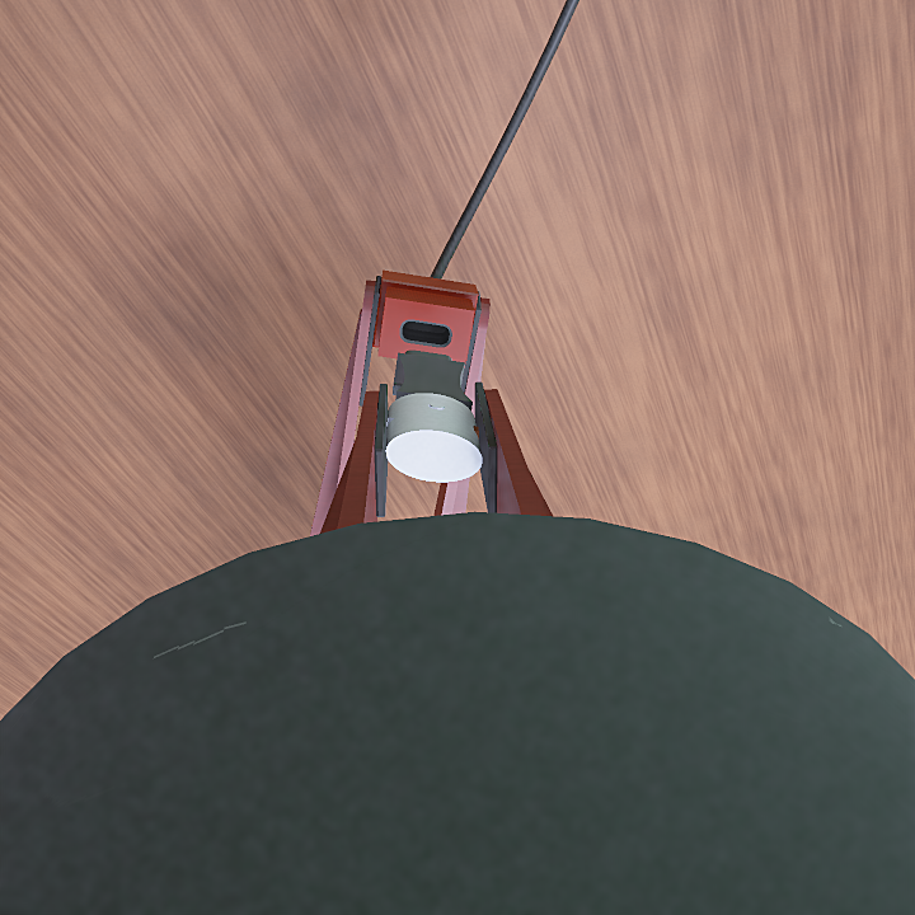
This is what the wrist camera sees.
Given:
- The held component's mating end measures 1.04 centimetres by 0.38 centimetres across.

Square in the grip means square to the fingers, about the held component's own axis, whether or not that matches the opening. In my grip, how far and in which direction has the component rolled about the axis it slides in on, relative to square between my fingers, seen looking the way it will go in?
10° clockwise
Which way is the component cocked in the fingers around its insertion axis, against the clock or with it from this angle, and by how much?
With the clock, 10°
